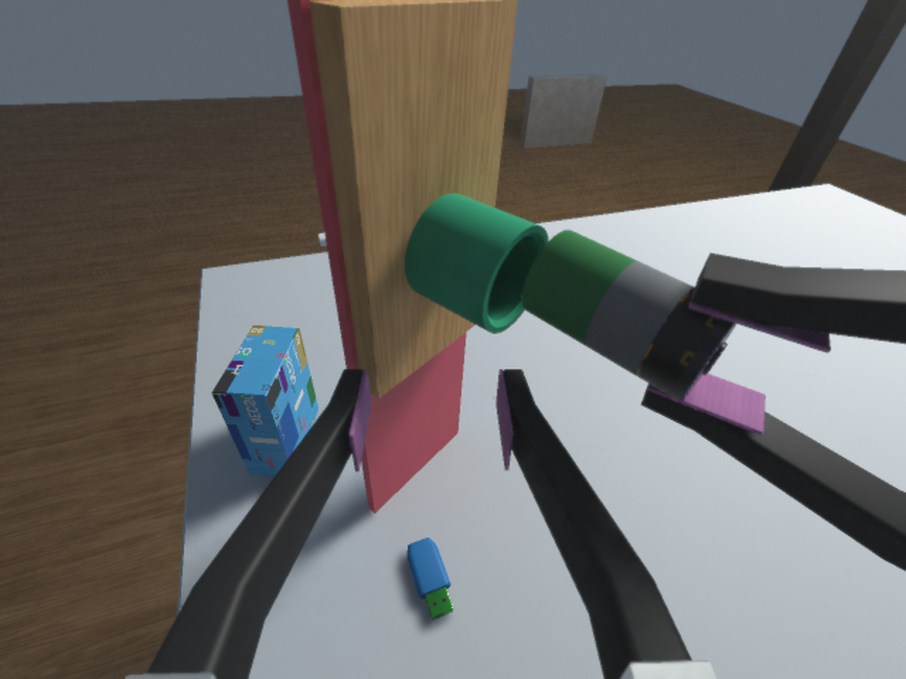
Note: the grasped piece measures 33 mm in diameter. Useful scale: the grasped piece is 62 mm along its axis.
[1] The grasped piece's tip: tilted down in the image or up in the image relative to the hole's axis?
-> Up

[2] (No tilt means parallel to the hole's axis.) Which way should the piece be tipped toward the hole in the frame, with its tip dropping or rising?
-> dropping

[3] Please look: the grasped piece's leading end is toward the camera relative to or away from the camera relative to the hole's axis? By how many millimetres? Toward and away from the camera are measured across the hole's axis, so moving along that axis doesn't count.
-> 2.0 mm away
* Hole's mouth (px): x=517, y=281
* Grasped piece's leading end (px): x=549, y=271
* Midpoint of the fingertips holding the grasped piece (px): x=672, y=334
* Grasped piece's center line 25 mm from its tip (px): x=608, y=303
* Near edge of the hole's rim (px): x=499, y=274
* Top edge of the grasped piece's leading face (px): x=571, y=230
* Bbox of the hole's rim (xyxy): [490, 238, 542, 322]
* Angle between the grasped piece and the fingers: 13 degrees
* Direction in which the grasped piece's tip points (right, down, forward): [-0.73, -0.51, 0.46]
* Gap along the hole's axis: 8.8 mm
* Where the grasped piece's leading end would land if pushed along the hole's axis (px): x=528, y=263
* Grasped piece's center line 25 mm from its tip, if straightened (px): x=611, y=299
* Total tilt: 4 degrees
